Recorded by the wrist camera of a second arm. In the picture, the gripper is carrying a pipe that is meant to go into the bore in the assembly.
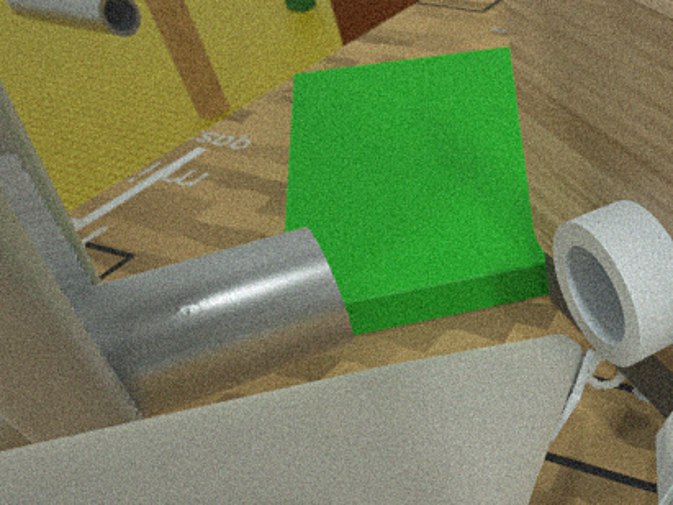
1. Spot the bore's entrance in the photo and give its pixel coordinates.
x=594, y=296

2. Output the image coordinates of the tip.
x=329, y=287

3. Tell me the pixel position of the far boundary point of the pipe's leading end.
x=324, y=293

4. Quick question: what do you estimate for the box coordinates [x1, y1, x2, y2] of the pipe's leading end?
[304, 227, 354, 344]

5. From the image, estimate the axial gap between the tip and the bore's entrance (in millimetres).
40

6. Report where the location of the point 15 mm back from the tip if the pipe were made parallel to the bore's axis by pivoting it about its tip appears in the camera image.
x=227, y=326

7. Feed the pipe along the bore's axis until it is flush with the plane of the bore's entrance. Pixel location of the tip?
x=552, y=201

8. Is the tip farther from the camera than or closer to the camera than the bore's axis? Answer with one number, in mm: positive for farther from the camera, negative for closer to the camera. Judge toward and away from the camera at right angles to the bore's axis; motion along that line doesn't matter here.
0

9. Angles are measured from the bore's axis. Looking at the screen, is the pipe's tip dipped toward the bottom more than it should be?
Yes
